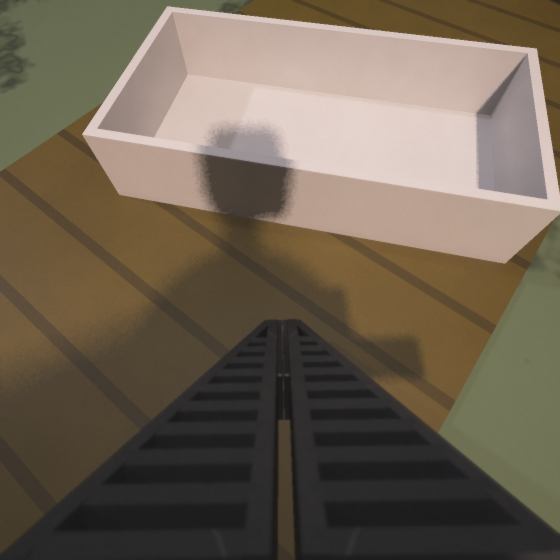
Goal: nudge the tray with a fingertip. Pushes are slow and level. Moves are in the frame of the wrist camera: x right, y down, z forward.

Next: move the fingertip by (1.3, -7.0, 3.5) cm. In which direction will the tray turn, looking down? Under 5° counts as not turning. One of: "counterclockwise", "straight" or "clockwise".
straight

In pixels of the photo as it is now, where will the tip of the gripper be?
(310, 167)
